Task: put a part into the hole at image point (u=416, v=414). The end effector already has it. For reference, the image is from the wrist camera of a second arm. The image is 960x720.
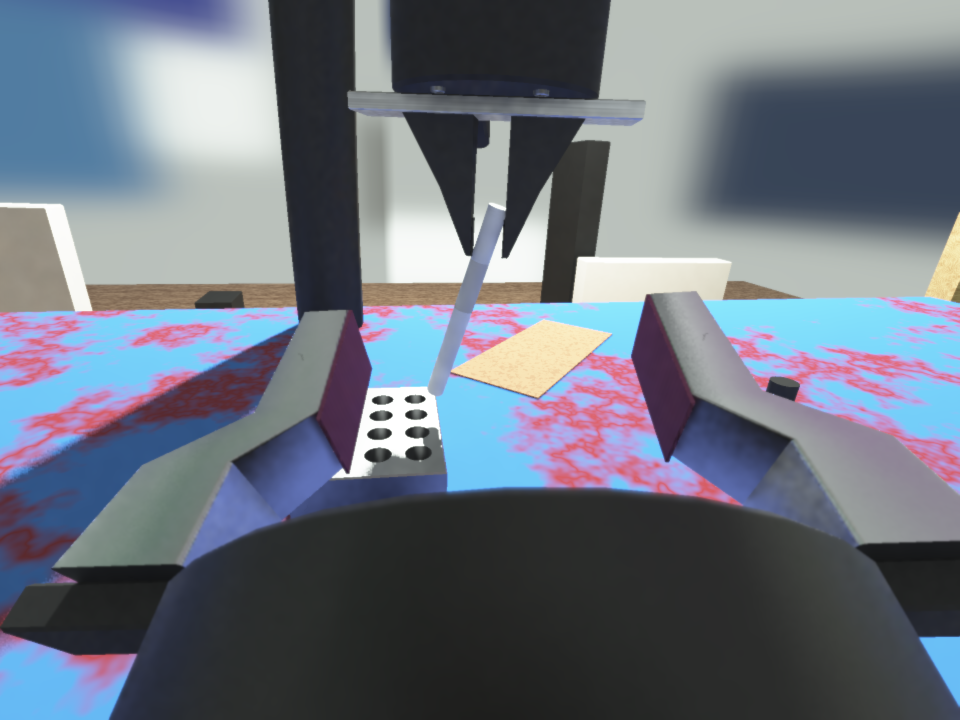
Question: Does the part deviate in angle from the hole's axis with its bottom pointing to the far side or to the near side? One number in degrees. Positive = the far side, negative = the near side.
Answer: +8.3
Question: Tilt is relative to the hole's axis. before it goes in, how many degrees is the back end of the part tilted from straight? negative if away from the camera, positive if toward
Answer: +8.3°
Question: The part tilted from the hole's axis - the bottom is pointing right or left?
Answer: Left
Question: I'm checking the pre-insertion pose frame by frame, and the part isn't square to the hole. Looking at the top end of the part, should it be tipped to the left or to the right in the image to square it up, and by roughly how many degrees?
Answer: To the left, about 15.3°
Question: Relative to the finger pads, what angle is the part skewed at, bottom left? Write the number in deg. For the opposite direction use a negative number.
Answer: +16.9
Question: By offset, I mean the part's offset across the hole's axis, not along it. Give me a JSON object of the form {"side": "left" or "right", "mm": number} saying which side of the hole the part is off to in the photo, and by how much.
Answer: {"side": "right", "mm": 9.1}
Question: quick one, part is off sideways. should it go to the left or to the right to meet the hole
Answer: to the left
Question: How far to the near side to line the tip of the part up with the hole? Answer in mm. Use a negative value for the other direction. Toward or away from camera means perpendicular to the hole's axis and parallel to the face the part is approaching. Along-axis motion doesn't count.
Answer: -1.5
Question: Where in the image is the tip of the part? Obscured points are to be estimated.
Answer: (434, 391)
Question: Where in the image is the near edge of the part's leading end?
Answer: (434, 396)
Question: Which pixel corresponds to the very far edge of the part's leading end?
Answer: (434, 387)
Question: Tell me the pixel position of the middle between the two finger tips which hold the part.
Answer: (487, 256)
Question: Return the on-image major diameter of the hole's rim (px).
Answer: 23 px
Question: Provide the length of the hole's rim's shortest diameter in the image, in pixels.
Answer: 11 px
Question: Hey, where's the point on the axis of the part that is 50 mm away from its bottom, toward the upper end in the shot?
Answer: (466, 301)
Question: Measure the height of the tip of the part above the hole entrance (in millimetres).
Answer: 13.4 mm
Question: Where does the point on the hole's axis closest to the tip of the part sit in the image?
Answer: (415, 390)
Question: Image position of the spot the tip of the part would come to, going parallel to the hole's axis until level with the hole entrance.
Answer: (434, 415)
